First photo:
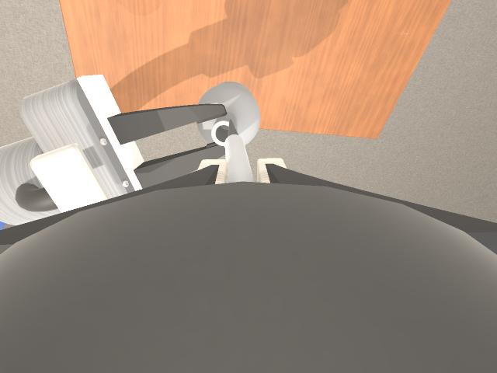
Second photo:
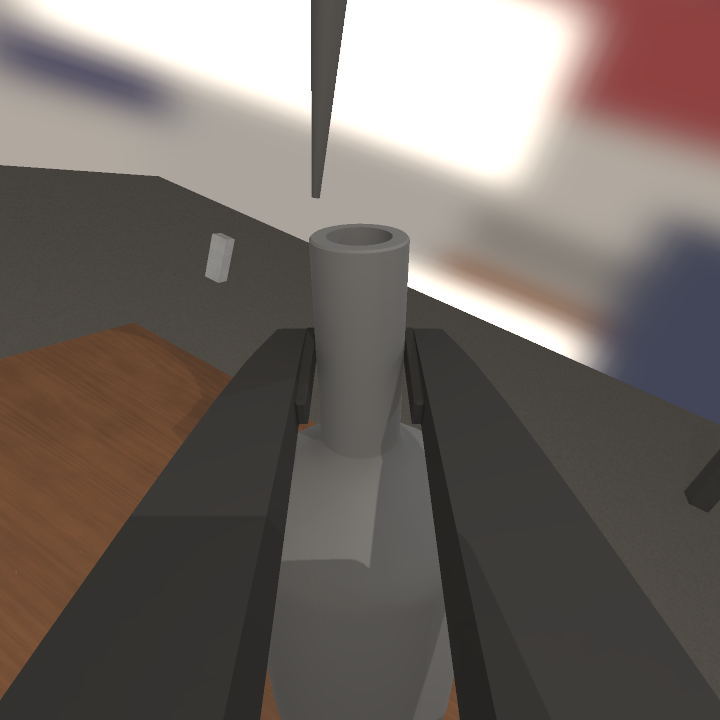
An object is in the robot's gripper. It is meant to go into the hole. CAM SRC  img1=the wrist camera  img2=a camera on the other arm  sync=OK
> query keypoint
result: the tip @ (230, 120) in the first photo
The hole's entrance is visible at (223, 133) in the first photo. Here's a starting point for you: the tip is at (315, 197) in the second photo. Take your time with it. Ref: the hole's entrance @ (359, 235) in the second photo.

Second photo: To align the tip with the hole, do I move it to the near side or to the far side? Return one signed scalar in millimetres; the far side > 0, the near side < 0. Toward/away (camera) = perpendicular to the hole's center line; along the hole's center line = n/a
-7.7

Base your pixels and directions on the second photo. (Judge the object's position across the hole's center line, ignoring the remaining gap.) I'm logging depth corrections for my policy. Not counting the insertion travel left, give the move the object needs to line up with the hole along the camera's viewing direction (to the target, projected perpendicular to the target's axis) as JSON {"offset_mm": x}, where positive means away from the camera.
{"offset_mm": -7.7}

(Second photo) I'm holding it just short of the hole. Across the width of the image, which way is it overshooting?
To the left.

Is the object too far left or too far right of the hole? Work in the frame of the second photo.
left

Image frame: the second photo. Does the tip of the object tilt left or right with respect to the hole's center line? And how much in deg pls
7° left

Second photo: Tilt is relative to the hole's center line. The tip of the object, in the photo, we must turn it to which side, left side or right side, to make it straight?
right
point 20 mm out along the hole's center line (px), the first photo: (222, 140)
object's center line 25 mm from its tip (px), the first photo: (232, 132)
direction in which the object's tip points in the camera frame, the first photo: [-0.10, -0.49, 0.87]
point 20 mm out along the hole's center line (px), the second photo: (358, 100)
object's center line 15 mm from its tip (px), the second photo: (322, 101)
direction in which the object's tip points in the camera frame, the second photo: [-0.12, 0.88, 0.47]
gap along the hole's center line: 4.9 mm
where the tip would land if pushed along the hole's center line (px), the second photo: (317, 225)
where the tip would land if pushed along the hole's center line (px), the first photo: (230, 119)

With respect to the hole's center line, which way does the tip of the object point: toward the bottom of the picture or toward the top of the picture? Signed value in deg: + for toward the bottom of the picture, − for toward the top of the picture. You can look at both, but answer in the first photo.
-6

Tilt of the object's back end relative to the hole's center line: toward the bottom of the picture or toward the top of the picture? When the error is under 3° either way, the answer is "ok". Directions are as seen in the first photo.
down
